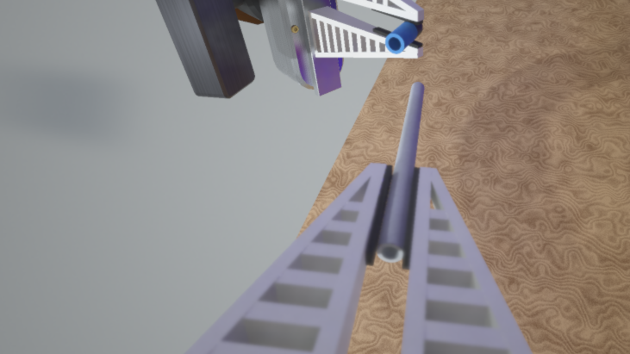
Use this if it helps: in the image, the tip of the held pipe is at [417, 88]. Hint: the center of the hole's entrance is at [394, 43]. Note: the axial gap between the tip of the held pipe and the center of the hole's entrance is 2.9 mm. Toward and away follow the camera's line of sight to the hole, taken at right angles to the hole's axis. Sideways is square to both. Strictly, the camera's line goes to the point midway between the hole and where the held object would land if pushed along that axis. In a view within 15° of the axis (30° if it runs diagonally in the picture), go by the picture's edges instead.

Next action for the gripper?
Tilt the held pipe's tail end 8° left and 18° away from the camera, pivoting on its leading end. Shift the held pipe 22 mm left and 6 mm towards the camera. Then guide it straight in.
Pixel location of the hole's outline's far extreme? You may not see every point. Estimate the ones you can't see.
[390, 48]
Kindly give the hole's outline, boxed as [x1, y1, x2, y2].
[388, 37, 400, 50]
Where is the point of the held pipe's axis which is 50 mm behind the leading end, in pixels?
[409, 138]
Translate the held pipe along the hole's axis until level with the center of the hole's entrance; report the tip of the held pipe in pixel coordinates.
[420, 85]
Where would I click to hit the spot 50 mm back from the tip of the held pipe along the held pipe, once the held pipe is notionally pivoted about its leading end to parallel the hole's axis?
[369, 148]
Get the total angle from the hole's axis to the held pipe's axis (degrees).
20°
